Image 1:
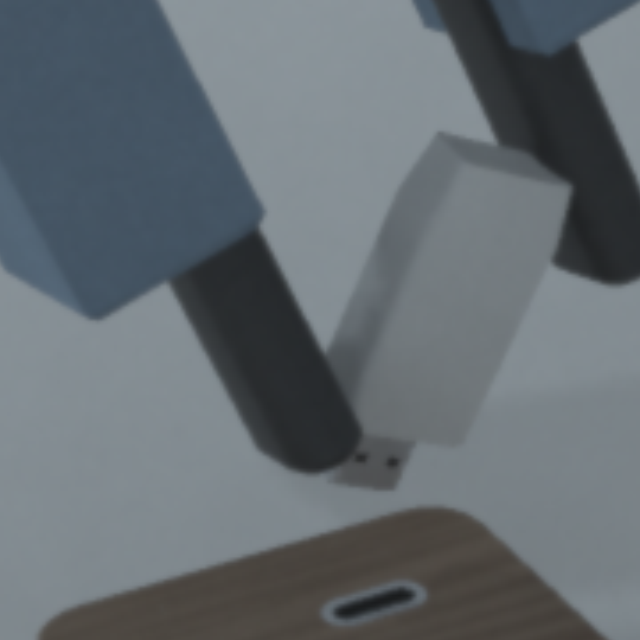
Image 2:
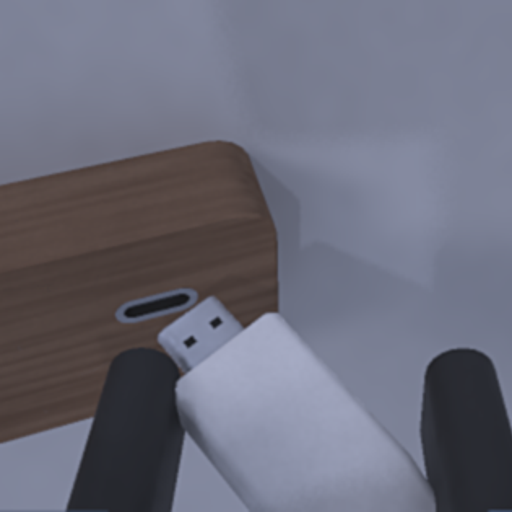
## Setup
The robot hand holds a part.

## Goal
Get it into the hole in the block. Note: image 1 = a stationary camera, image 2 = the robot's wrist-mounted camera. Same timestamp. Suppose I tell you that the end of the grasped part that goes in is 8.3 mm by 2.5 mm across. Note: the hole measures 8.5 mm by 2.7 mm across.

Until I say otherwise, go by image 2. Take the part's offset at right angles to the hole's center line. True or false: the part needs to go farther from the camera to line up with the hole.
True
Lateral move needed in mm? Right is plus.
-3.0 mm
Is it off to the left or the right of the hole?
right
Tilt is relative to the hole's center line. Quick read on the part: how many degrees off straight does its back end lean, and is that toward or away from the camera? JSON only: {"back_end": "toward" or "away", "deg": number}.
{"back_end": "away", "deg": 7}
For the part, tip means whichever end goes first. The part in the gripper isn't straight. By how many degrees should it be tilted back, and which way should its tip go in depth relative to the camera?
7°, tip away from the camera
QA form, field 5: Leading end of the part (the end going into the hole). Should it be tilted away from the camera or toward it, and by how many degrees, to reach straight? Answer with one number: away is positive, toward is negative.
7°
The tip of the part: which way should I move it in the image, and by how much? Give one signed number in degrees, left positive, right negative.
-24°
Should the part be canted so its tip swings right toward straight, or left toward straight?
Right
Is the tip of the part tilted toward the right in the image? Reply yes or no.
no
